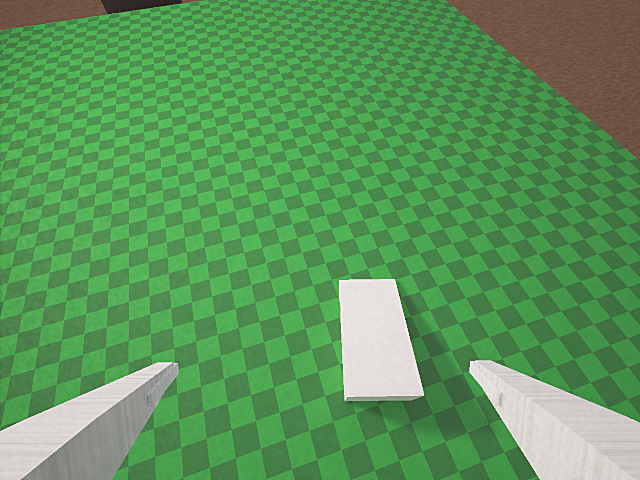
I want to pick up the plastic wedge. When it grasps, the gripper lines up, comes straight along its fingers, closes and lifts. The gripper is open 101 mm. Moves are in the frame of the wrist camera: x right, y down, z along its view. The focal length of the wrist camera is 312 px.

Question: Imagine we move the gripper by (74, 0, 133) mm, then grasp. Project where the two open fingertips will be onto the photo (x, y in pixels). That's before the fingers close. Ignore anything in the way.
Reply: (351, 298) and (482, 297)

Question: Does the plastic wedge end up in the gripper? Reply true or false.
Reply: false

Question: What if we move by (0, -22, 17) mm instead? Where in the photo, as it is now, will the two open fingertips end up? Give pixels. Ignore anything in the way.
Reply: (197, 295) and (449, 293)

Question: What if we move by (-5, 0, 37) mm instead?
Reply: (203, 335) and (421, 334)
